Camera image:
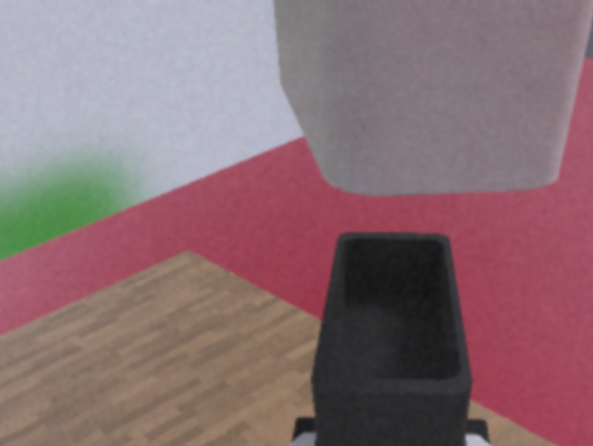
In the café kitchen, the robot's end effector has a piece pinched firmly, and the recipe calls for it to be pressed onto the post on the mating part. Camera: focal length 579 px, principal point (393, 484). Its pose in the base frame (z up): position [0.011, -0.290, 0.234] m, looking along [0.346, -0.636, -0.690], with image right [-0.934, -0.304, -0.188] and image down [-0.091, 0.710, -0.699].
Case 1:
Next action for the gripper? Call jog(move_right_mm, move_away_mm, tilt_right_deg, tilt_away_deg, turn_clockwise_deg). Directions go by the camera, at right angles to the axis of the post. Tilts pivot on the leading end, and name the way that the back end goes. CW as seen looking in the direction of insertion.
jog(0.2, -6.8, -1, 0, 14)
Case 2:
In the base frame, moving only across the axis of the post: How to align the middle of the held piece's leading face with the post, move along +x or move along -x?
-x
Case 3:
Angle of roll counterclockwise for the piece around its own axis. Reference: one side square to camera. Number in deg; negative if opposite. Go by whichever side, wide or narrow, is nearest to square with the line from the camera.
+14
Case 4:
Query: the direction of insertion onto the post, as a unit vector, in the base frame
[0.19, 0.07, -0.98]
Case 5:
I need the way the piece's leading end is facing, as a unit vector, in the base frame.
[0.21, 0.07, -0.97]
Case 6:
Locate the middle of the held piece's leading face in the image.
(394, 121)
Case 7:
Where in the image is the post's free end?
(392, 296)
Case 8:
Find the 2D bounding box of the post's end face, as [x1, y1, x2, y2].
[307, 231, 475, 394]
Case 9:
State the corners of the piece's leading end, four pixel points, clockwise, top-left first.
(277, 78), (428, 77), (575, 189), (332, 199)
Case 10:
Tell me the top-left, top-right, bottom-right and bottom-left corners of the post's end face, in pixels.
(338, 231), (448, 233), (475, 394), (307, 392)
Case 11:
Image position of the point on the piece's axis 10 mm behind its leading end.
(396, 36)
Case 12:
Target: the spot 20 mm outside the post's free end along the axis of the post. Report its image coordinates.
(394, 164)
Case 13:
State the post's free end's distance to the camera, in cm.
10.2 cm
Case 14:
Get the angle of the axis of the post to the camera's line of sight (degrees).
64°
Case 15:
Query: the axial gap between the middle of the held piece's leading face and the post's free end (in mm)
23.9 mm
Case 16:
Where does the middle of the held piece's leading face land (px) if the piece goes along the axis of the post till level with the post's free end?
(392, 278)
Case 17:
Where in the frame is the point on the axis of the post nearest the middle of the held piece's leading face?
(395, 133)
